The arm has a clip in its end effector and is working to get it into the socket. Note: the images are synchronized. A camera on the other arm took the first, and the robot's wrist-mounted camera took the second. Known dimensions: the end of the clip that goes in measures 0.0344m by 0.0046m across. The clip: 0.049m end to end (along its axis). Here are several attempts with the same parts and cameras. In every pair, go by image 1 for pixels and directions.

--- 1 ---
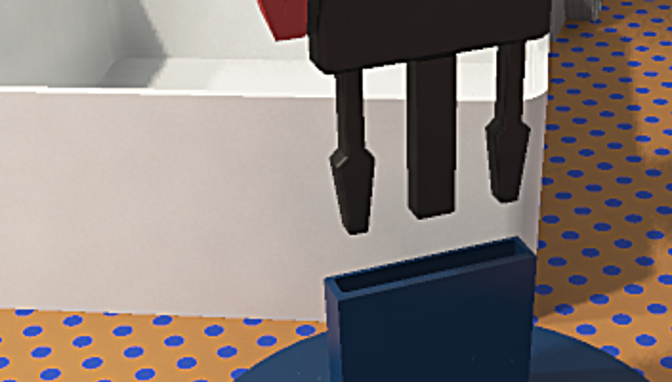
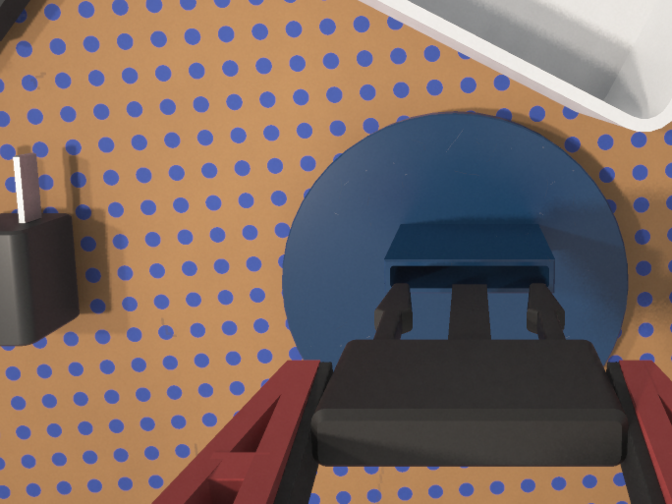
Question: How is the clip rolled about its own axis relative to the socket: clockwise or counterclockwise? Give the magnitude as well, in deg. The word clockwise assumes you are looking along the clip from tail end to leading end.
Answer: 0 degrees
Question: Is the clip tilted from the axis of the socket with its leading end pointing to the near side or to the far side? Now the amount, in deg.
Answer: 0 degrees
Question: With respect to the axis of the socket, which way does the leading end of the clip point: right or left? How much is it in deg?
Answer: 0 degrees
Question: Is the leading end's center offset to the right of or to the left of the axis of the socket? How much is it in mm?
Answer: 0.0 mm
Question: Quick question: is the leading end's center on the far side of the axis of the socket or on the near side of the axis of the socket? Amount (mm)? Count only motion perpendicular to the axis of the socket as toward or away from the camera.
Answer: 0.0 mm
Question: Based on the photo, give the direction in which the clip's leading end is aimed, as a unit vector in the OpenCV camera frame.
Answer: [0.03, 0.76, 0.64]

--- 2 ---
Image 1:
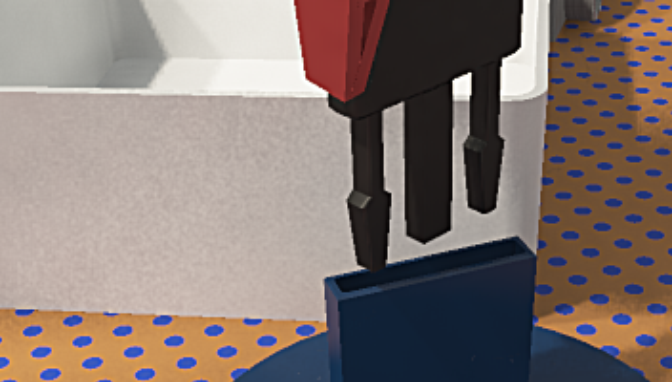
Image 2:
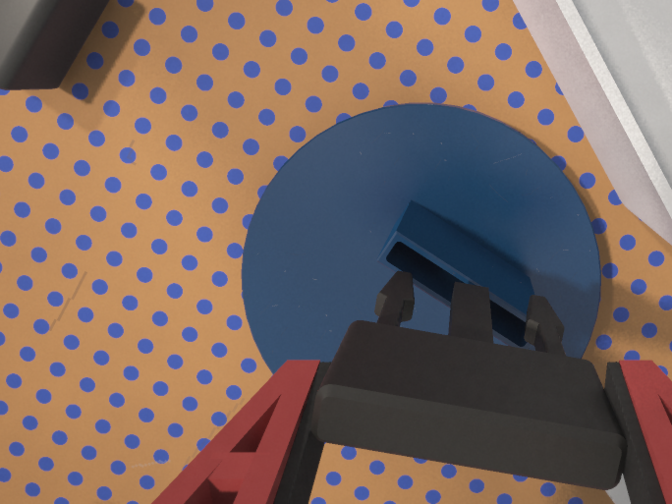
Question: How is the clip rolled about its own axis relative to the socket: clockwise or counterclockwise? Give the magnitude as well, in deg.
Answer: counterclockwise, 23 degrees
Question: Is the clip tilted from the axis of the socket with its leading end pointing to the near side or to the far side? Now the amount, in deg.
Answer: 0 degrees
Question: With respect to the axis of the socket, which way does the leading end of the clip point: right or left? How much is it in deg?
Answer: 0 degrees
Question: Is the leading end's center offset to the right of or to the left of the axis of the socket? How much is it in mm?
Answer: left, 0.5 mm
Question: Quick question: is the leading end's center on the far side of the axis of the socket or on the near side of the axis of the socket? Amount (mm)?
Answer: far side, 2.5 mm
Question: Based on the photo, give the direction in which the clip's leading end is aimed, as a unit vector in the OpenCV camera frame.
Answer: [0.03, 0.76, 0.64]

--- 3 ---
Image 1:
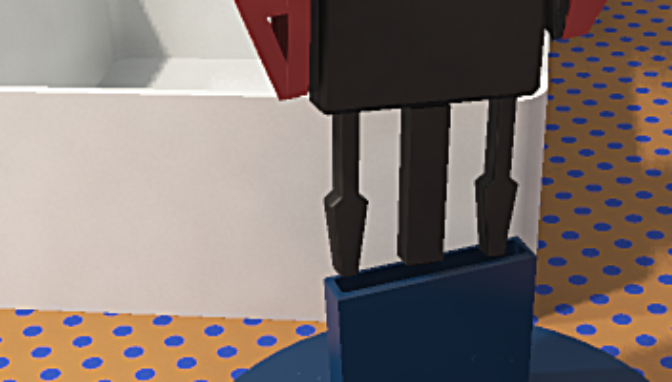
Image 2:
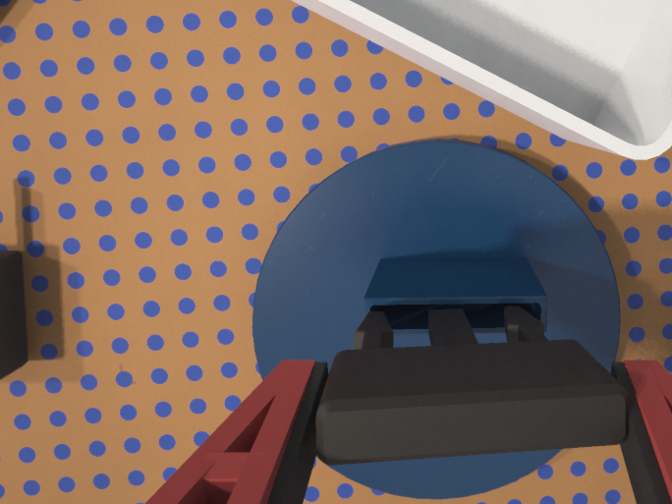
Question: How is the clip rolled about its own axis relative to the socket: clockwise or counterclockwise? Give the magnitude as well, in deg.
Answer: 0 degrees
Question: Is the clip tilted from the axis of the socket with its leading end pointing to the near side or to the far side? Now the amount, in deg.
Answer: near side, 7 degrees
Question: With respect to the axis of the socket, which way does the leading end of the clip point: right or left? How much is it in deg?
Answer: left, 2 degrees
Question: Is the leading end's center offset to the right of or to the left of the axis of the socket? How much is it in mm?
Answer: left, 2.0 mm
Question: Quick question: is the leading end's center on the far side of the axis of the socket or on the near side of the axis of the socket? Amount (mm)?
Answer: near side, 1.0 mm
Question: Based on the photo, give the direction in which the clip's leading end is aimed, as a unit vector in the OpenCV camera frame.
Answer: [-0.01, 0.84, 0.55]

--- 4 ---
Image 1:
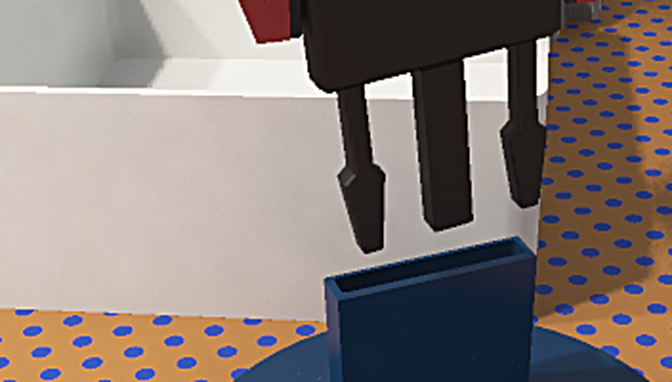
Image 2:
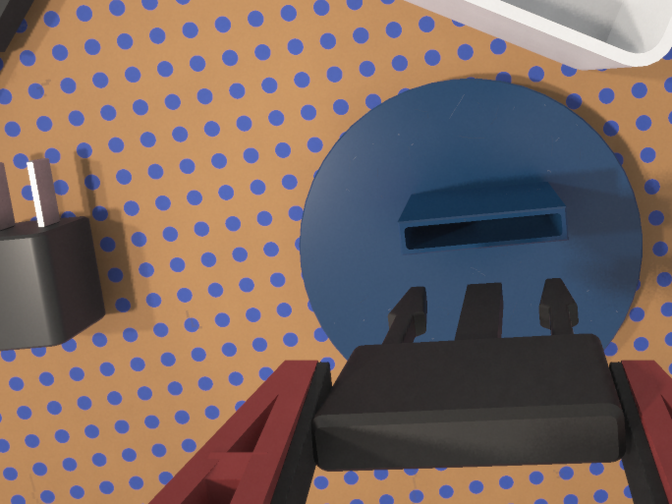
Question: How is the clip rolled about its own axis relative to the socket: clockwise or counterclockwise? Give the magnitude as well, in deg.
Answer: 0 degrees
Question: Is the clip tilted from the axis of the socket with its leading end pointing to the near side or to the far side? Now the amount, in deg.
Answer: far side, 2 degrees
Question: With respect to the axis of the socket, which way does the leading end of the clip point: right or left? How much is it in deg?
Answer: right, 4 degrees
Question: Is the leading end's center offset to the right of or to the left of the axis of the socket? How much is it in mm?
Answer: right, 2.9 mm
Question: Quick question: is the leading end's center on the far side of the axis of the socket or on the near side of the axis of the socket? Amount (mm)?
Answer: near side, 8.8 mm
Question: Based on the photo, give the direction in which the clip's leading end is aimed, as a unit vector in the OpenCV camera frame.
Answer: [0.11, 0.74, 0.66]

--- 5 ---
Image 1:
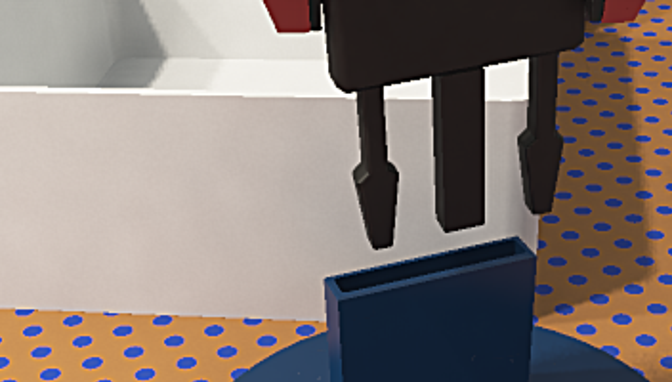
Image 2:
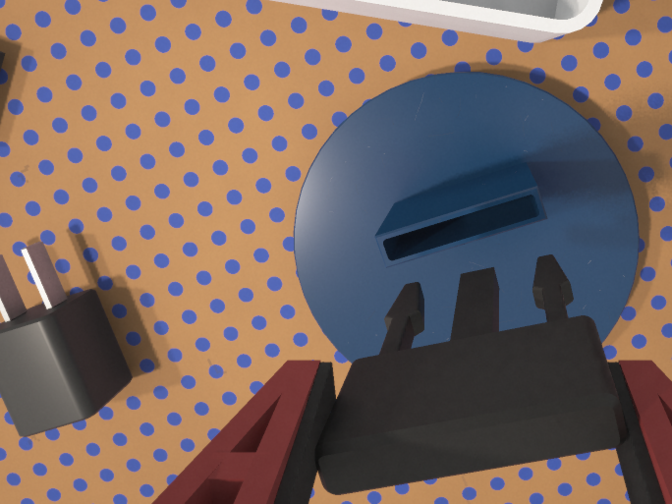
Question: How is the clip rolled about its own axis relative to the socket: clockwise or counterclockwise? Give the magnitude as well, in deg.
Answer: clockwise, 4 degrees
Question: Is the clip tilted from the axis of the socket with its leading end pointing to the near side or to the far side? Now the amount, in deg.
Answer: far side, 4 degrees
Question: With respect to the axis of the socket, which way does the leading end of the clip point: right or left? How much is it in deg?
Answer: right, 2 degrees
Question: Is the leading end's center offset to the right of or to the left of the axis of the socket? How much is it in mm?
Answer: right, 4.8 mm
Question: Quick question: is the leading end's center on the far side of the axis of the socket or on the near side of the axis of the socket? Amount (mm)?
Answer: near side, 6.9 mm
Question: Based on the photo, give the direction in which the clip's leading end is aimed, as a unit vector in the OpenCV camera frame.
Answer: [0.07, 0.72, 0.69]

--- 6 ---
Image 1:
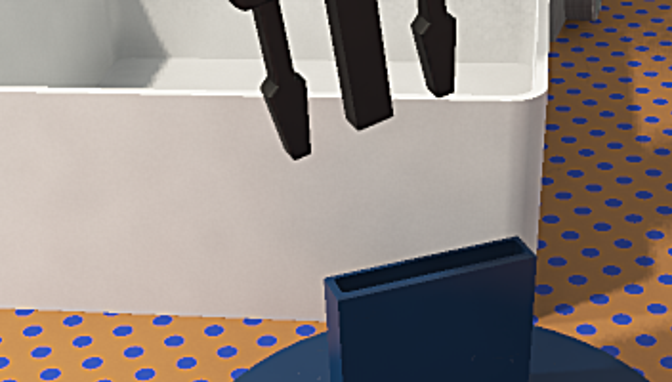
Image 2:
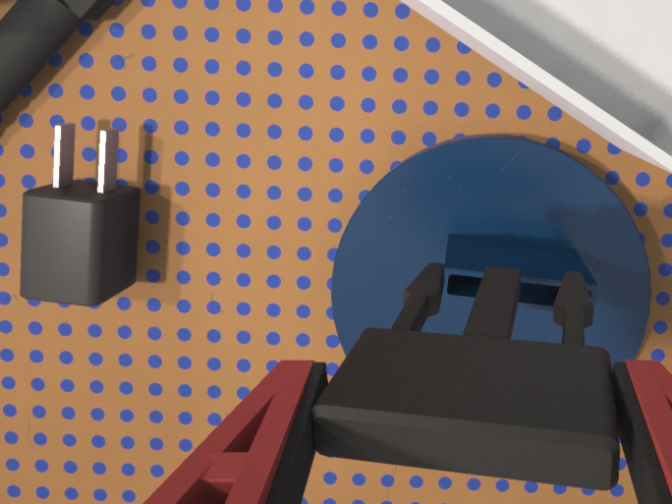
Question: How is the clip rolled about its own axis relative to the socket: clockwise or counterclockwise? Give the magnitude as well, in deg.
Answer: counterclockwise, 7 degrees
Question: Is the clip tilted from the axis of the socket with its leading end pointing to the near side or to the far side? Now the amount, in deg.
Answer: far side, 10 degrees
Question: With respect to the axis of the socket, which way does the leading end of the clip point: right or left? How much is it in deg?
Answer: right, 6 degrees
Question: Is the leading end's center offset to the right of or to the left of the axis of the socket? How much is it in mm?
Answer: left, 10.1 mm
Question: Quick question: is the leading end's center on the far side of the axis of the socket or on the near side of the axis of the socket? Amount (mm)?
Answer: far side, 8.2 mm
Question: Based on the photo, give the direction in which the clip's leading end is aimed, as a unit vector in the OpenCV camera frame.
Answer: [0.14, 0.63, 0.76]
